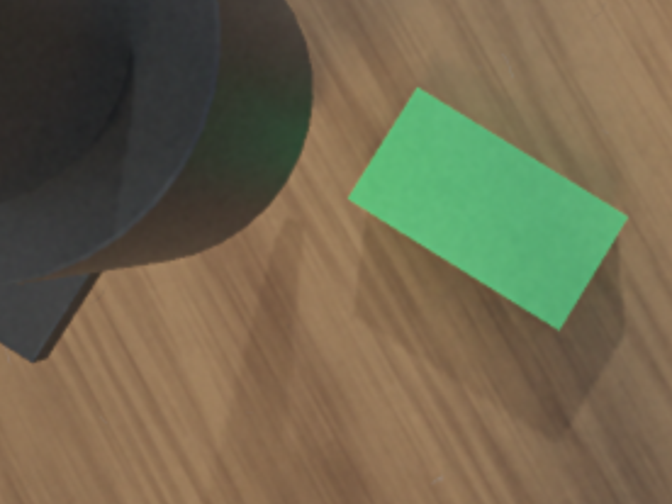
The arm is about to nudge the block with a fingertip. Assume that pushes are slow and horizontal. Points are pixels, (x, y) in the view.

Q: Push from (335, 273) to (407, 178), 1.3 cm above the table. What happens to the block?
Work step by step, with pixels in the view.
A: In the view, it goes mostly up.
The center of mass is at (490, 207).
The push's line passes left of the center of mass.
Pushing up, left of the center of mass, turns it clockwise.
Answer: It slides, and turns clockwise by about 25° (seen from above).
